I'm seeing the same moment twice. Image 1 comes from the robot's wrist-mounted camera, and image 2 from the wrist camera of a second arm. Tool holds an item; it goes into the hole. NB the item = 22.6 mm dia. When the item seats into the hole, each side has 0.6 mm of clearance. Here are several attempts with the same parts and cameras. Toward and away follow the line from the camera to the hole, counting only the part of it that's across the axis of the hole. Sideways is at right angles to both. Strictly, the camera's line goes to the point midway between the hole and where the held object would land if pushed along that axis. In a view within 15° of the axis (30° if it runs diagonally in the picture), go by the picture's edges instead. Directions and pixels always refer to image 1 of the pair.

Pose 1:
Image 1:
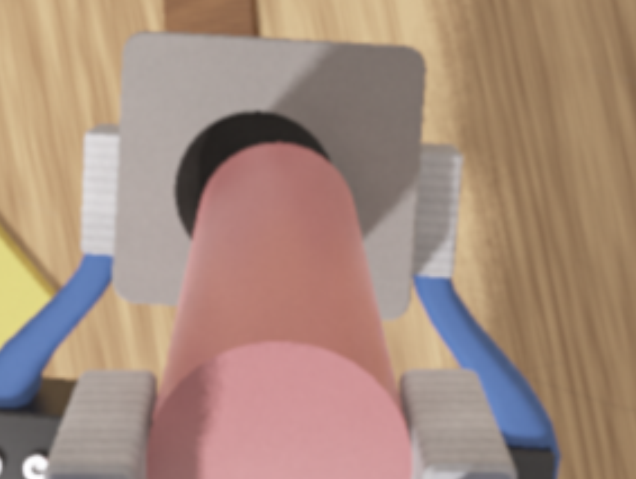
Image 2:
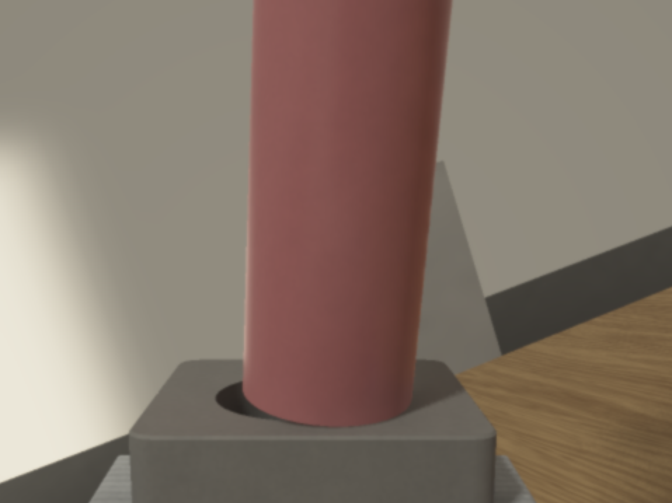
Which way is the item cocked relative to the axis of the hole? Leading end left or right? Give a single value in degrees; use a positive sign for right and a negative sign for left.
-2.6
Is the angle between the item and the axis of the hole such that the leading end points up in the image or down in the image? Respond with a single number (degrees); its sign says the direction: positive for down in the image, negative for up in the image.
-8.0
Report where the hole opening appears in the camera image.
(255, 191)
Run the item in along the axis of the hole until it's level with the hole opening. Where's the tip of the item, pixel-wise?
(277, 217)

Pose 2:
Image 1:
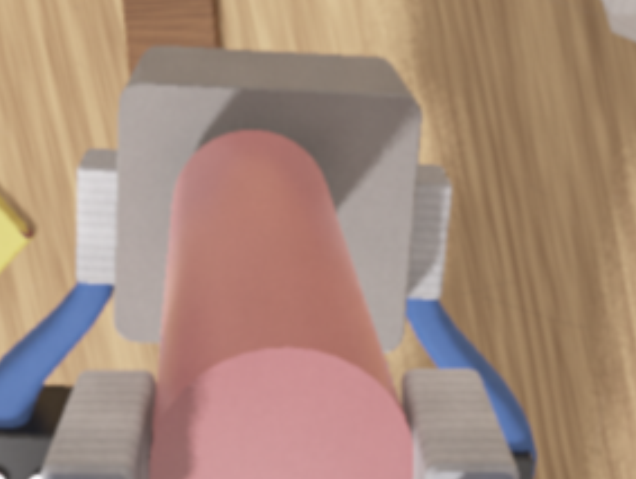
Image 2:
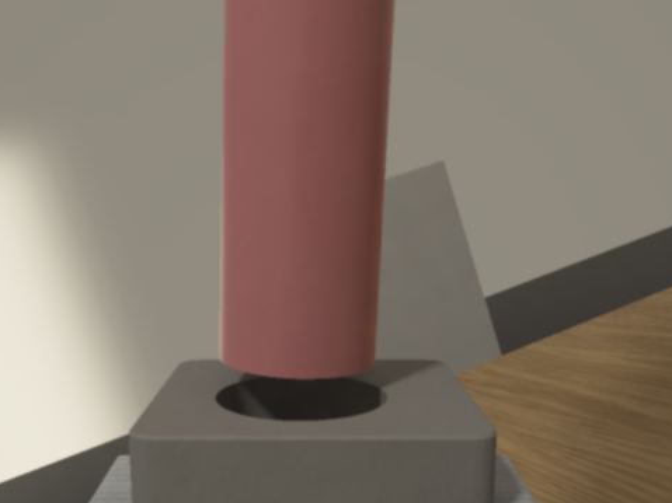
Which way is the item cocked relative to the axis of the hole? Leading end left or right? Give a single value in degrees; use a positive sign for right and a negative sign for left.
-2.1
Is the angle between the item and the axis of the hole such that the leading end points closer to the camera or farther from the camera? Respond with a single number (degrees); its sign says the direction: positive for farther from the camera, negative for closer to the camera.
-1.2
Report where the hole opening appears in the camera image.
(253, 236)
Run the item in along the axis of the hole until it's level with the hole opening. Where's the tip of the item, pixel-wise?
(250, 198)

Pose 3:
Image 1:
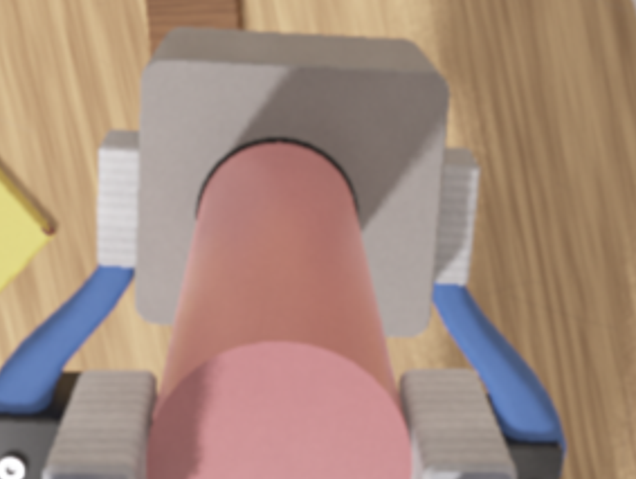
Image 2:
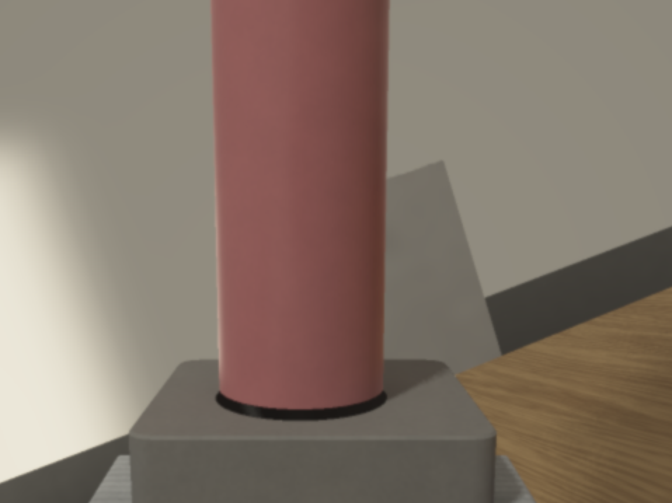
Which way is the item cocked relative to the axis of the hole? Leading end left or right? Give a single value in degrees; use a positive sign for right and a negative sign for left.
0.0
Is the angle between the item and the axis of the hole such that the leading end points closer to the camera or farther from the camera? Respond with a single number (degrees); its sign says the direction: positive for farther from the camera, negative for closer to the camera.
0.0
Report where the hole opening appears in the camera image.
(277, 216)
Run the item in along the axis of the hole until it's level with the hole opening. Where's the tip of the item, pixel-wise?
(277, 216)

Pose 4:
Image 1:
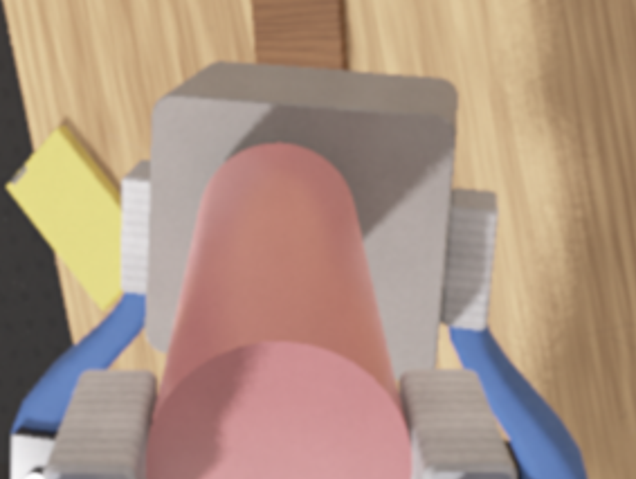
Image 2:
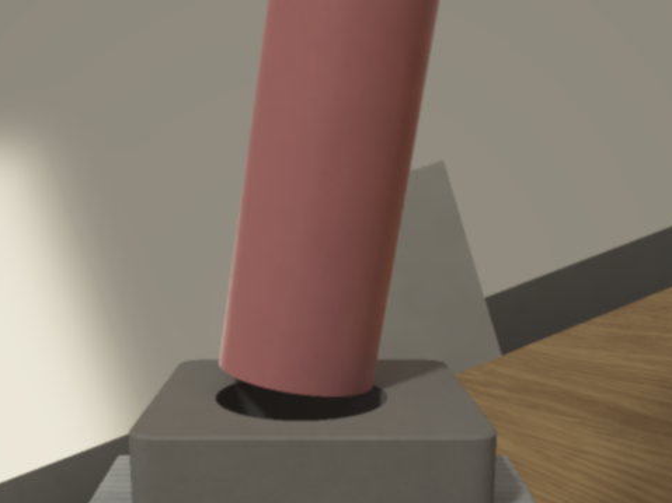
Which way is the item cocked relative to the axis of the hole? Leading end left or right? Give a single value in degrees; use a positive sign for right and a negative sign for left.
-8.1
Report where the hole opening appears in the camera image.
(282, 253)
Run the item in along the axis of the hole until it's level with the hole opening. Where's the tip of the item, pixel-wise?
(279, 216)

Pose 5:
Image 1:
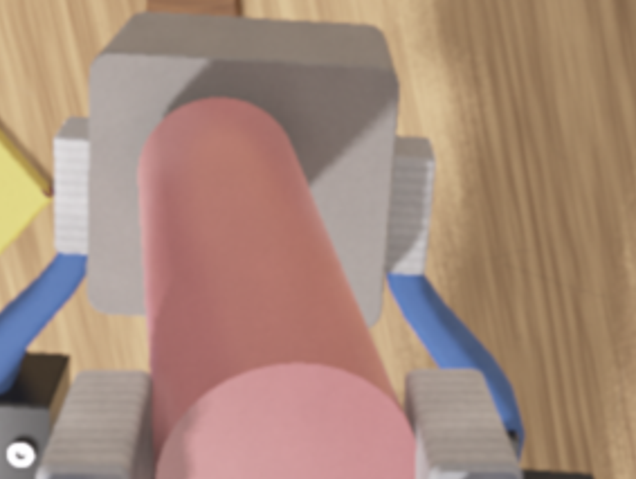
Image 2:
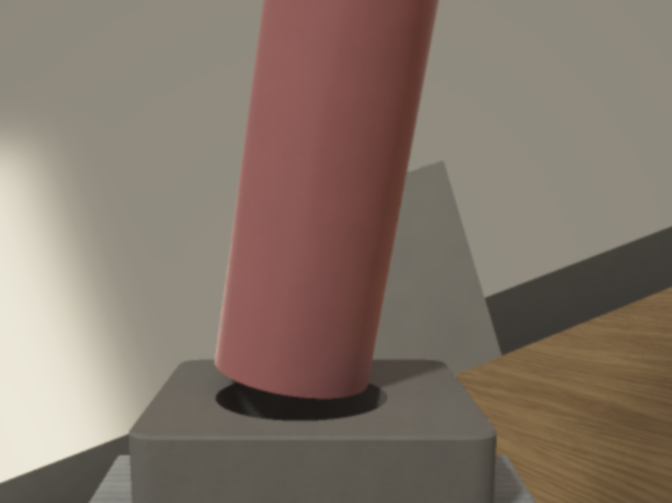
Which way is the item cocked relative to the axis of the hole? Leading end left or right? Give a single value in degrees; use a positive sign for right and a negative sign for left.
-9.5
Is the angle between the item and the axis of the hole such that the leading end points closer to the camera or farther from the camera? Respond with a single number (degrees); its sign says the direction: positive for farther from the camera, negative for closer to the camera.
-1.5
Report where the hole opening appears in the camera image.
(227, 209)
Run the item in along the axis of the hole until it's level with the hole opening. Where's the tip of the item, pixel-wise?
(218, 169)
